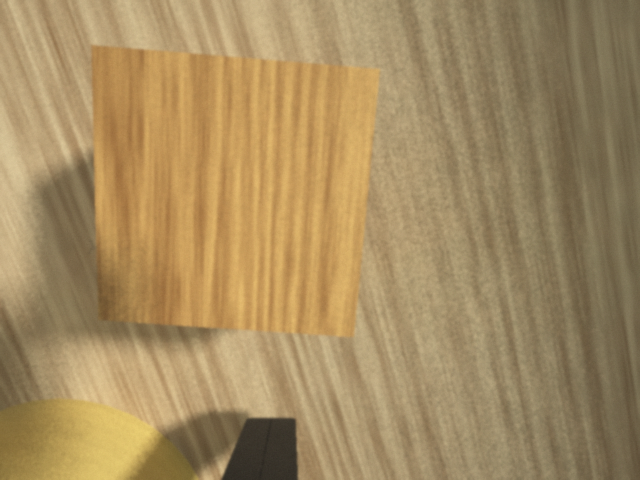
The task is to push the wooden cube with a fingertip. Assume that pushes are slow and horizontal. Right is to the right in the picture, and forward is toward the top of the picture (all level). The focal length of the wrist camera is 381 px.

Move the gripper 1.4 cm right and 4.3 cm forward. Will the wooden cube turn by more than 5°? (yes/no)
yes

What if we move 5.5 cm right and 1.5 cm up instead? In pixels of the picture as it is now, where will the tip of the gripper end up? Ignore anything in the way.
(532, 474)

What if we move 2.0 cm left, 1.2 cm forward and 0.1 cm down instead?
(189, 379)

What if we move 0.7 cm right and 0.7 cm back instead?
(302, 452)
